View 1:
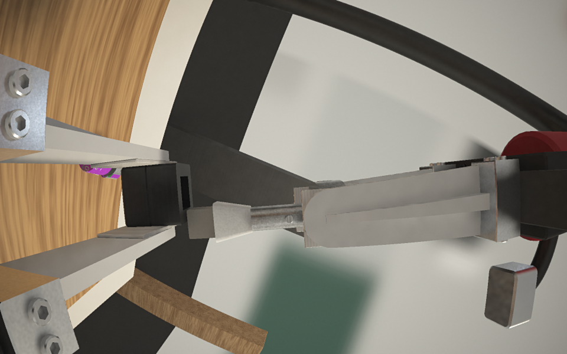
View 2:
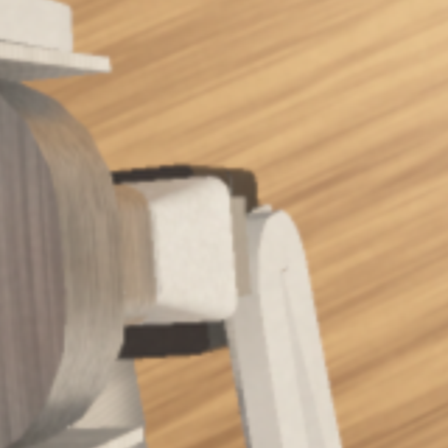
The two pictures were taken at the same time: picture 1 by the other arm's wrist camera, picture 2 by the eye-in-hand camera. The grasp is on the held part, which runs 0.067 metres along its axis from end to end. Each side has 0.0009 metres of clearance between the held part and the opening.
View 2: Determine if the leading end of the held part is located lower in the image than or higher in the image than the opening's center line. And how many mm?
1 mm higher
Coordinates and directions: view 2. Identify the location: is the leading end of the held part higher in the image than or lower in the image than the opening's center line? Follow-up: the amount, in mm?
1 mm higher
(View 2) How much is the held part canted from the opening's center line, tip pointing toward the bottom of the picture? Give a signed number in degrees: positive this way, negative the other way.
0
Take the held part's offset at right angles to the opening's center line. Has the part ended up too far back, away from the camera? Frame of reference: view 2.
No
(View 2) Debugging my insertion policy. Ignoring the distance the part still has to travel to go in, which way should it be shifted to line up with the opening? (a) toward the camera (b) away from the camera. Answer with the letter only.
b
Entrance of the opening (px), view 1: (185,192)
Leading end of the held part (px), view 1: (190,222)
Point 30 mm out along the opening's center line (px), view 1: (253,187)
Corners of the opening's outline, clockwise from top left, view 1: (180,176), (188,176), (190,206), (182,210)
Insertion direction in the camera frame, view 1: [-0.99, 0.07, -0.09]
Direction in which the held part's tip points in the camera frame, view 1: [-0.99, 0.07, -0.09]
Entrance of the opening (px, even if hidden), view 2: (115,265)
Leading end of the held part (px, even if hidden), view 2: (205,248)
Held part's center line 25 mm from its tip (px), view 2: (124,254)
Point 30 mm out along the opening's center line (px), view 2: (5,275)
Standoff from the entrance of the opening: 1 mm
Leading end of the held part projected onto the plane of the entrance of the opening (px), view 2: (207,248)
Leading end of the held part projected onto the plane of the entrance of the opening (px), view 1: (189,222)
